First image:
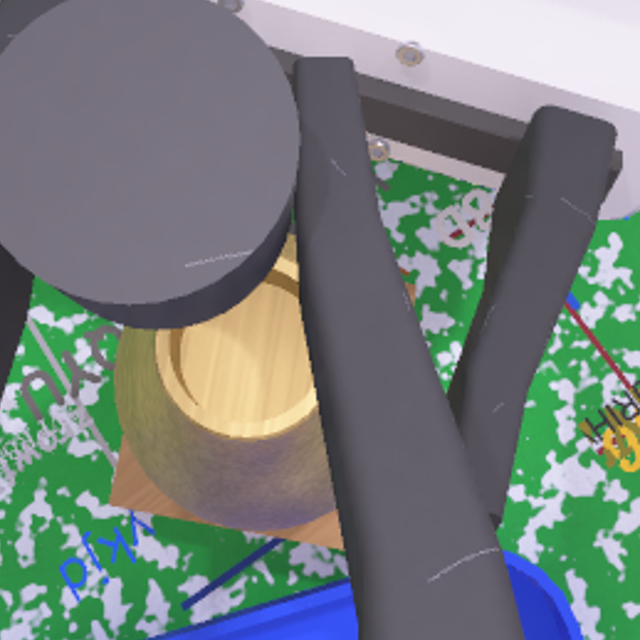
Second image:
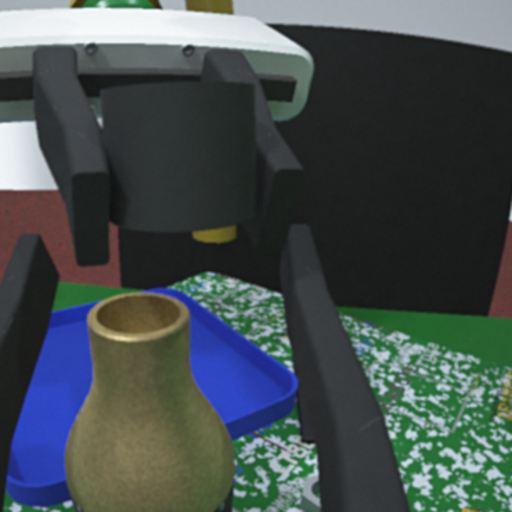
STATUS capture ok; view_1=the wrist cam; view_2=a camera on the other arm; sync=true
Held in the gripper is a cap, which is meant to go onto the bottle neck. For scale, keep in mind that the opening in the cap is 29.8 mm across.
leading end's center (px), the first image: (161, 196)
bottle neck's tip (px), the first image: (247, 341)
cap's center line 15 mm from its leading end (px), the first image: (148, 168)
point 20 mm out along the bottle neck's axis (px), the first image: (240, 323)
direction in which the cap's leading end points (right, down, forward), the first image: [0.00, 0.25, 0.97]
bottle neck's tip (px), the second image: (138, 312)
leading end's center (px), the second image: (182, 213)
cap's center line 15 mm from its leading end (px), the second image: (179, 145)
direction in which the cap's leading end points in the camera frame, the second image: [0.03, 0.95, 0.32]
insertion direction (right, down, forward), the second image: [-0.01, 0.93, 0.36]
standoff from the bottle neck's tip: 30.3 mm
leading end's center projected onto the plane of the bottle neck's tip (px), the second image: (183, 334)
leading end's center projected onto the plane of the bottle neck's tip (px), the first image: (186, 246)

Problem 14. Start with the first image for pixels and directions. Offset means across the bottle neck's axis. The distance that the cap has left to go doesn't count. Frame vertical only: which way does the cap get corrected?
Toward the bottom

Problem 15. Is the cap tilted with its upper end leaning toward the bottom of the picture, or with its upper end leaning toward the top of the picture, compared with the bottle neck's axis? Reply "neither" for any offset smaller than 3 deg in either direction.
neither

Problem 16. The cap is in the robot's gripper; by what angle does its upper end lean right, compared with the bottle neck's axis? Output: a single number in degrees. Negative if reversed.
1

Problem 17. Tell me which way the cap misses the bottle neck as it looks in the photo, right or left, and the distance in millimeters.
Left, 9.3 millimeters

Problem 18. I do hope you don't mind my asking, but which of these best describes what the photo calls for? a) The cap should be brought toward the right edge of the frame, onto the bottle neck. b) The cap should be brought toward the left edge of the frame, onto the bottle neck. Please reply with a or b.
a
